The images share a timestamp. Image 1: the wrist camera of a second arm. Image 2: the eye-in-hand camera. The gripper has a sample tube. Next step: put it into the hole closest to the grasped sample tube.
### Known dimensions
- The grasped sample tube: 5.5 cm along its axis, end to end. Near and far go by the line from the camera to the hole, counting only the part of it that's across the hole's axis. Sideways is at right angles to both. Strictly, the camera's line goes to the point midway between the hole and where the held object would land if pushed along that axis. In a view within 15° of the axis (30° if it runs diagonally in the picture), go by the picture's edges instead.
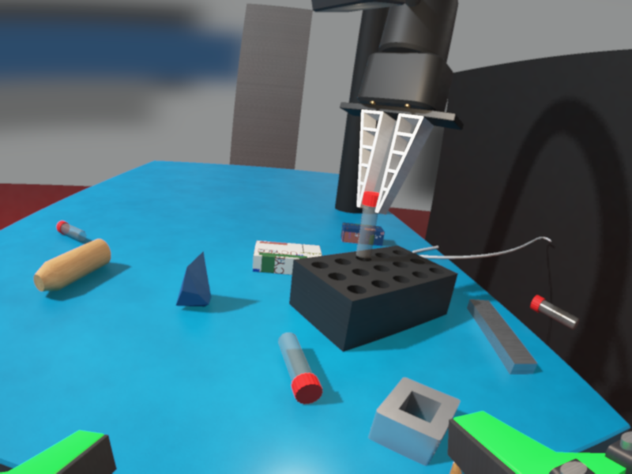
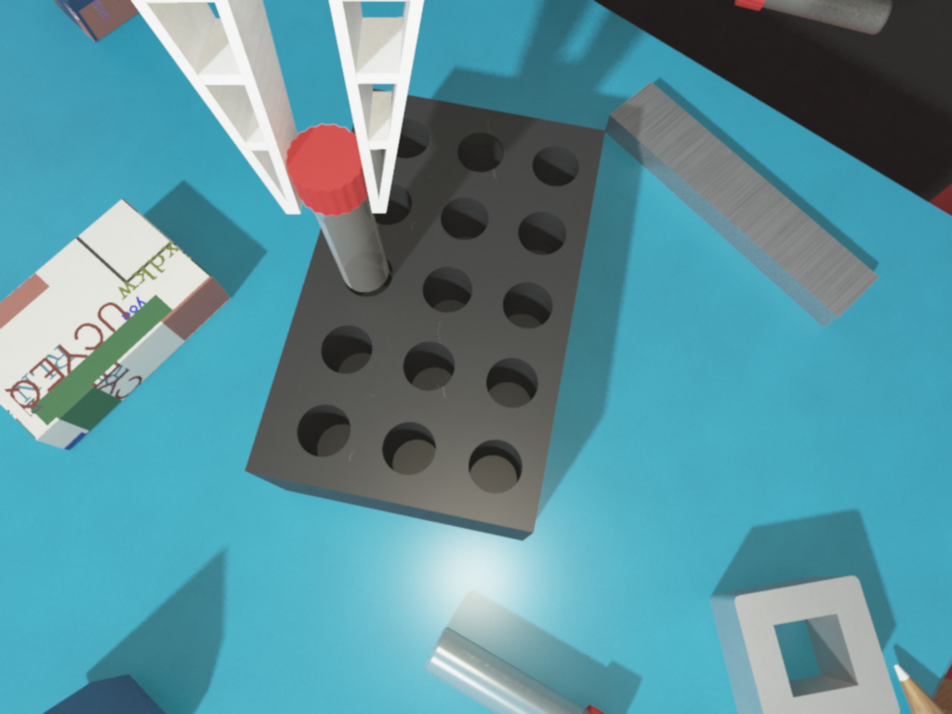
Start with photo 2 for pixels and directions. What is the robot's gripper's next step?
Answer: It's lined up and straight, so push it straight in.
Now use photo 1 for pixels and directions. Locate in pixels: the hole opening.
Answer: x=363, y=258
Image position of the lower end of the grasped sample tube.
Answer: x=363, y=256
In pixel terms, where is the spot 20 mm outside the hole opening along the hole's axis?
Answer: x=367, y=236
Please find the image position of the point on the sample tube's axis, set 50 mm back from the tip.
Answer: x=372, y=199
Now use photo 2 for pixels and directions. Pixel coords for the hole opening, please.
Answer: x=368, y=273
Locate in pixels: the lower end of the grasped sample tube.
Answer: x=366, y=272
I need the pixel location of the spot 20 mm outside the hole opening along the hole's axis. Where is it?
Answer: x=356, y=240
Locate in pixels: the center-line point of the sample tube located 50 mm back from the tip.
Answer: x=330, y=172
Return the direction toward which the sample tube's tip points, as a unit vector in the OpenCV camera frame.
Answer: [-0.01, 0.30, 0.95]
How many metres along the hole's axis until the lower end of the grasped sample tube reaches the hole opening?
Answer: 0.0021 m
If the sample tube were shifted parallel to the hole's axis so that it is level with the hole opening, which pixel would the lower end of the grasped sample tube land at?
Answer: x=367, y=275
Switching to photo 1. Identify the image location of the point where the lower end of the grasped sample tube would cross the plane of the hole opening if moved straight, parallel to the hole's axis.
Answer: x=363, y=258
